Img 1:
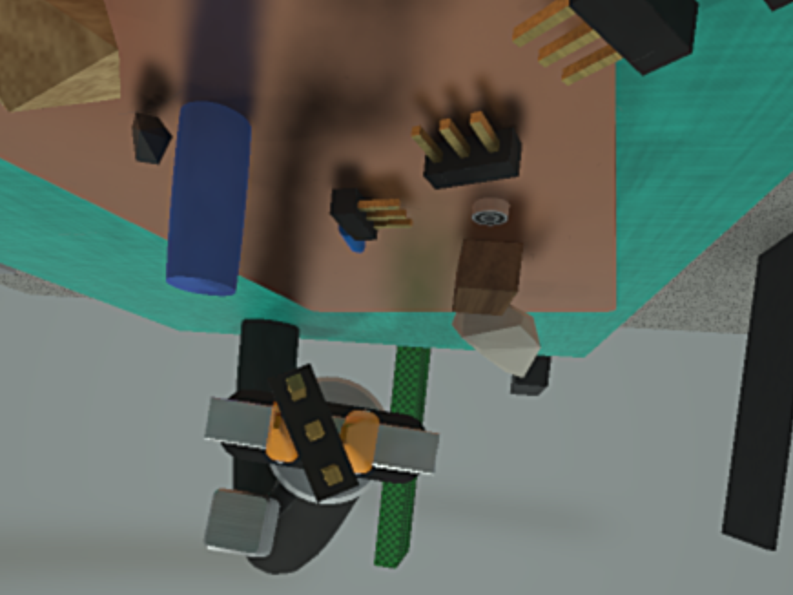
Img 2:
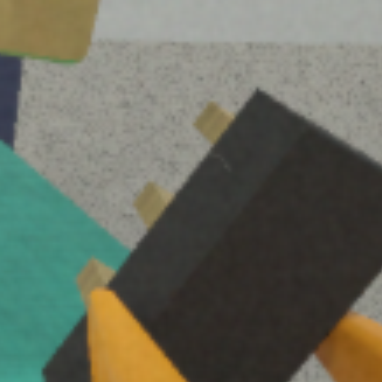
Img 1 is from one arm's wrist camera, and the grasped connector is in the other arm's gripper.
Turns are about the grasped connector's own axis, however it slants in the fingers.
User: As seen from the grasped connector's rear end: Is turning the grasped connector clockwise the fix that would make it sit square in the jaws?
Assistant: No

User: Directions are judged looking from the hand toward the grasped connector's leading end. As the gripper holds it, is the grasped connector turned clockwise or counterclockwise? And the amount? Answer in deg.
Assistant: 31° clockwise

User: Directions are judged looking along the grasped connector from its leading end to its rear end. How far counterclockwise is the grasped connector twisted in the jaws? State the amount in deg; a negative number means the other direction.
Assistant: +31

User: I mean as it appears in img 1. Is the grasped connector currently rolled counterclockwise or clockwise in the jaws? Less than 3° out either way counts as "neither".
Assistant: Counterclockwise
